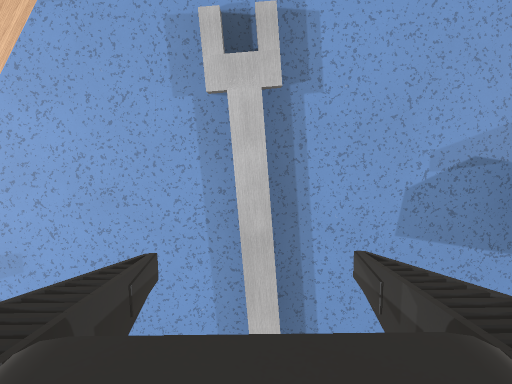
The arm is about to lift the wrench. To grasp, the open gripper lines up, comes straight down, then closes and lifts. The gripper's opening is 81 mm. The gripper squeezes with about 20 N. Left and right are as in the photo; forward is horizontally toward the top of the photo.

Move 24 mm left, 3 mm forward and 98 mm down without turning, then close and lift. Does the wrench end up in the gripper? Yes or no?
Yes

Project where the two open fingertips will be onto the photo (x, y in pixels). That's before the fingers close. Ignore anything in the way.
(159, 210) and (279, 209)

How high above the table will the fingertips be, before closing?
4 mm
